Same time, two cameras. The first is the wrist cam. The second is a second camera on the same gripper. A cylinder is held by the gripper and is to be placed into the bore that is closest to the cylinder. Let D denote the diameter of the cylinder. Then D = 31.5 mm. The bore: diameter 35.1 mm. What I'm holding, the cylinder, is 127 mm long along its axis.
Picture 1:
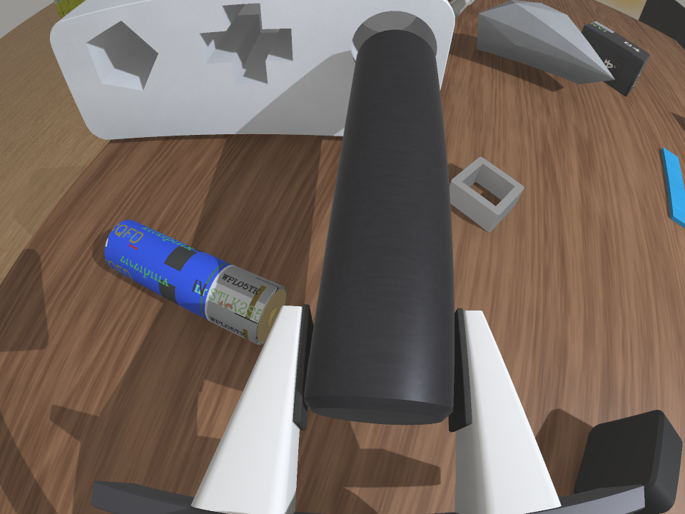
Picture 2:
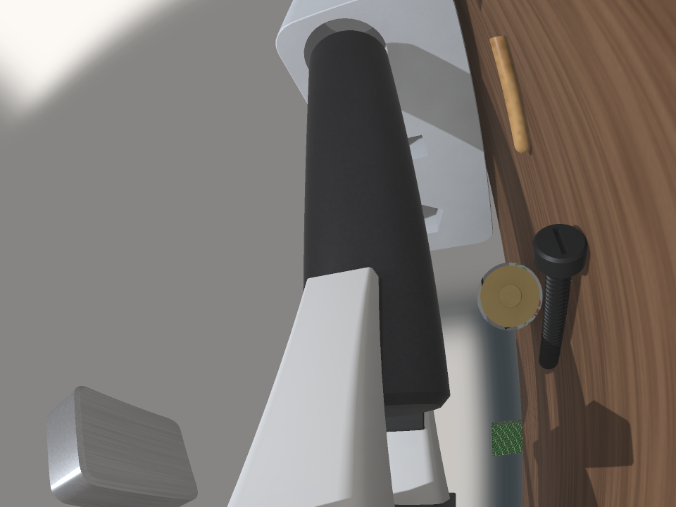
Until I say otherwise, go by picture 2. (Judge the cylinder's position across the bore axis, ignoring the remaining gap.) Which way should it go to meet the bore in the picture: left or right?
Left
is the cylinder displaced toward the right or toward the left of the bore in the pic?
toward the right
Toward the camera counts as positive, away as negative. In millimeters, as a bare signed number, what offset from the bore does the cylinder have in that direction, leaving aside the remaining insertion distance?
1
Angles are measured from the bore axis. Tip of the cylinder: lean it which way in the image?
Right
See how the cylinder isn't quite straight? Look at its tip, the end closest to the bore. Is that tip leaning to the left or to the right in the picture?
Left
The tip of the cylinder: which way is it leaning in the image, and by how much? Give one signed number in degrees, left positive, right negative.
5°
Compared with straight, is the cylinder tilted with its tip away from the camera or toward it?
It's tilted with its tip toward the camera.
